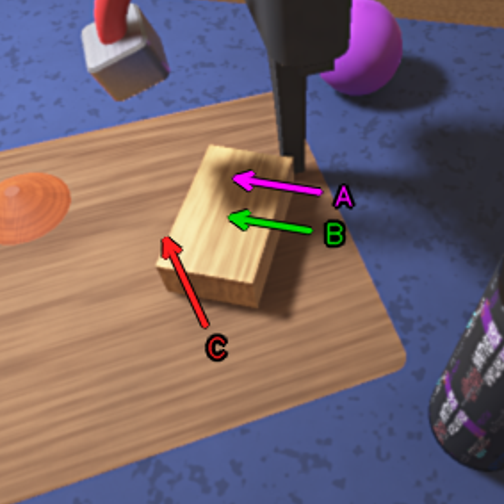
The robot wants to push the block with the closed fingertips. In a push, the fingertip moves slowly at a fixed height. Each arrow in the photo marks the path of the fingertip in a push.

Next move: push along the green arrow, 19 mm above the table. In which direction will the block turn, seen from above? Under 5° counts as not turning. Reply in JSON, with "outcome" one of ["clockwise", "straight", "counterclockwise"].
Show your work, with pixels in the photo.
The push goes from [309, 230] to [232, 217].
In the photo, it goes mostly left.
The center of mass is at [232, 222]. Projected to the push's height, it's at [231, 217].
The push's line passes through the center of mass.
Pushing left, through the center of mass, slides it with almost no turn.
Answer: {"outcome": "straight"}
